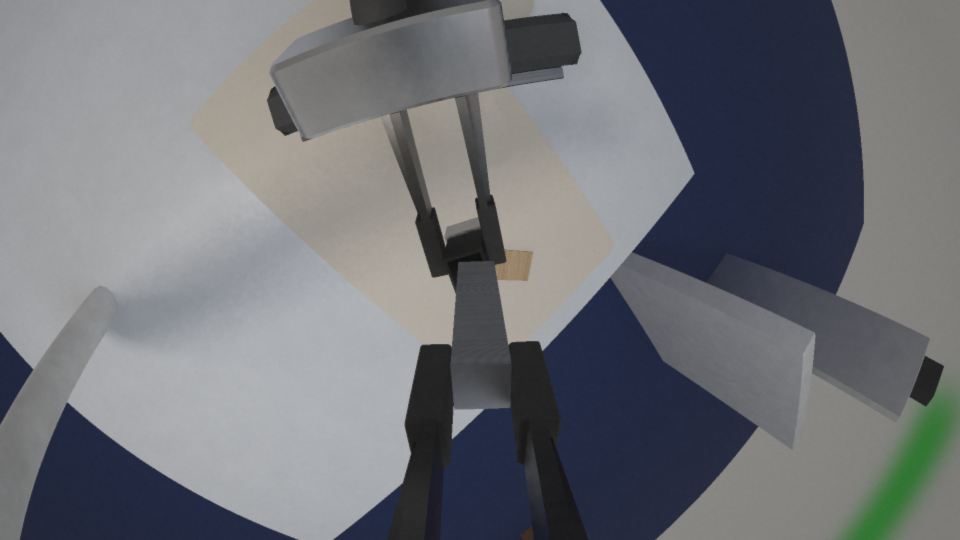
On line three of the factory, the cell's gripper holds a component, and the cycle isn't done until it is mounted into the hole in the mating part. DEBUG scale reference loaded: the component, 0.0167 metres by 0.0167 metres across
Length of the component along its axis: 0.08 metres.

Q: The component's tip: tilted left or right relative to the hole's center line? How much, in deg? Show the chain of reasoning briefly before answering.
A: Tip at [476, 277]
50 mm back along its center line: [479, 333]
If it were straight, that would be at [478, 333]
The difference has a component of 0.7 px right
At about 2.82 px/mm, that's 0.7 / 2.82 = 0.2 mm
Its tail end leans asin(0.2 / 50) = 0° that way
Answer: 0°
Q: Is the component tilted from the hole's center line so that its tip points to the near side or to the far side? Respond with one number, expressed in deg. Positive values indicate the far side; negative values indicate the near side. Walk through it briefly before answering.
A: Tip at [476, 277]
50 mm back along its center line: [479, 333]
If it were straight, that would be at [478, 333]
The difference has a component of 0.2 px to the near side
At about 2.39 px/mm, that's 0.2 / 2.39 = 0.1 mm
Its tail end leans asin(0.1 / 50) = 0° that way
Answer: 0
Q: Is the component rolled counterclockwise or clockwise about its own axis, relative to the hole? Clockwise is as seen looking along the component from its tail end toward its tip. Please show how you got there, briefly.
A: Across its tip, its midline runs from [459, 278] to [494, 277]
Matched to the hole, that would run from [460, 282] to [493, 272]
So it's rolled about 16° clockwise
Answer: clockwise
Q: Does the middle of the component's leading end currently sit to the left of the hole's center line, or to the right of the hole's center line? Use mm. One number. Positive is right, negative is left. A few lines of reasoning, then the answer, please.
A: Tip at [476, 277], hole at [468, 272]
Gap along the axis ≈ 9.5 mm
Pushed straight in, it lands at [476, 270]
Its miss has a component of 7.9 px right
Scale that way ≈ 2.0 px/mm
Offset = 7.9 / 2.0 = 4.0 mm
Answer: 4.0
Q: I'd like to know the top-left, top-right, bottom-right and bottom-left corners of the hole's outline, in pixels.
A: [446, 262], [479, 252], [489, 282], [458, 291]
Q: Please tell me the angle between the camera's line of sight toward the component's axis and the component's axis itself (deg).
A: 23°
